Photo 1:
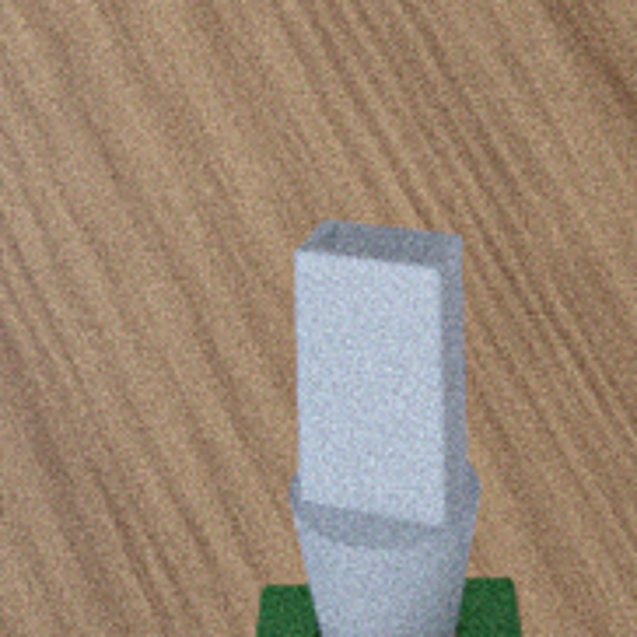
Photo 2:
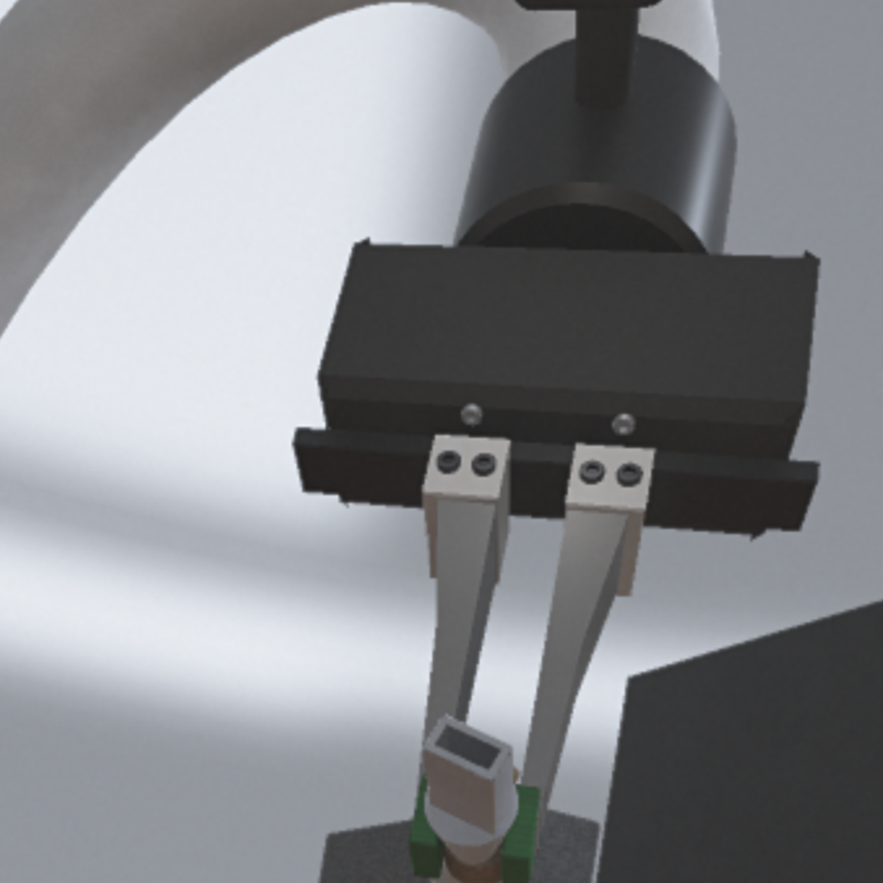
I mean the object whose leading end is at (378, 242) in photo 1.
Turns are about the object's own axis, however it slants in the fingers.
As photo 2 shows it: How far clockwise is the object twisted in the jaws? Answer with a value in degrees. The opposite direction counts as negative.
19
